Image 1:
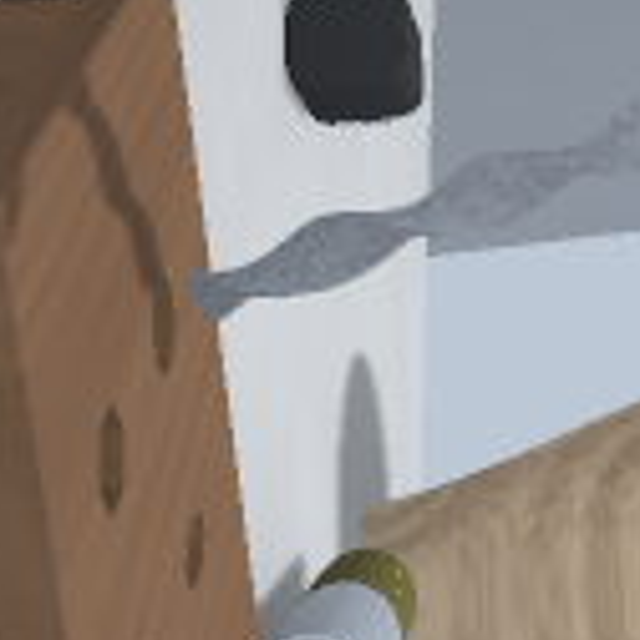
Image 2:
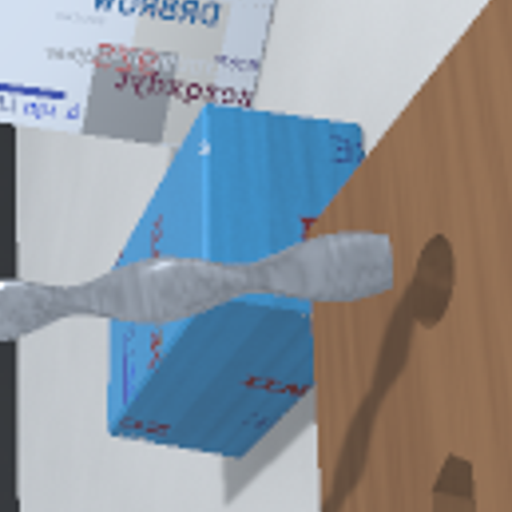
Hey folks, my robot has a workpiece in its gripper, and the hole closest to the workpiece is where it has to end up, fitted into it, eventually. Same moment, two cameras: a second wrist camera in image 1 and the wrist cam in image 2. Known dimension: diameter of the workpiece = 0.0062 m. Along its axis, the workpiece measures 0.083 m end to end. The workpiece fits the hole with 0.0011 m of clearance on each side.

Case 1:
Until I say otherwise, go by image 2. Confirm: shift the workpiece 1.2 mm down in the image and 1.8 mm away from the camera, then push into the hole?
Not yet. That move goes the wrong way. Tilt the workpiece's rear end 18° up in the image and 12° towards the camera, pivoting on its leading end. Shift the workpiece 1.2 mm down in the image and 1.8 mm towards the camera. Then push it straight in.
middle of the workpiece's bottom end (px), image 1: (203,297)
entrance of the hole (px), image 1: (163,323)
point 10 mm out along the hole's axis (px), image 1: (285,308)
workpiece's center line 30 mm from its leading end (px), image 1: (522,179)
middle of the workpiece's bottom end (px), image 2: (389,261)
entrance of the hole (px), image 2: (432,281)
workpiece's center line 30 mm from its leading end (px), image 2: (41,304)
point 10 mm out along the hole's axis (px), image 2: (311,262)
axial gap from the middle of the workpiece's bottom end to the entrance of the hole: 3.0 mm
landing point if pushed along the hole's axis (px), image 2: (426,266)
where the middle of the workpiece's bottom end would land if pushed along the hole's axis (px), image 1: (166,301)
